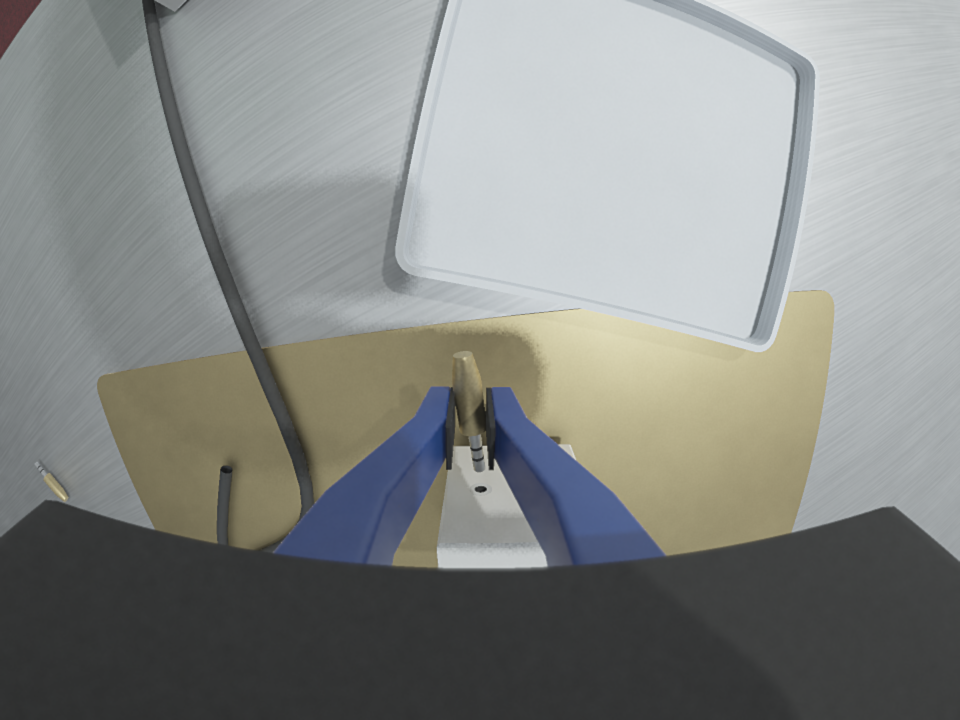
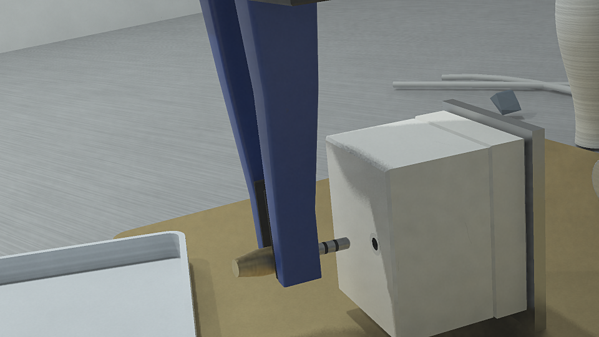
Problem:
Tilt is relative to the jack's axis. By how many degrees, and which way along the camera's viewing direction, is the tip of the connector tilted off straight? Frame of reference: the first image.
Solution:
4° away from the camera
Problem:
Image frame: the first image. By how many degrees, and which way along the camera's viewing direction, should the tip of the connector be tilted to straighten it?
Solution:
4° toward the camera
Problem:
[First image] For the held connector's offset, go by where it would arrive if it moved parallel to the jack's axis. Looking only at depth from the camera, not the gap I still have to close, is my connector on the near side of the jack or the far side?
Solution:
It's on the near side.
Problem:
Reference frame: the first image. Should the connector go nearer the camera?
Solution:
No
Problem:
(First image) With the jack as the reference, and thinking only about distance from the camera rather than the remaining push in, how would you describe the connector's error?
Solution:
Closer to the camera than the target
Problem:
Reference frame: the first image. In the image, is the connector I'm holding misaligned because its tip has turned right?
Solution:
Yes
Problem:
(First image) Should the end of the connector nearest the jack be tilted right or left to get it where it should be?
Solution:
left
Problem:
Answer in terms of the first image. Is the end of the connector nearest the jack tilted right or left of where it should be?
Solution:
right
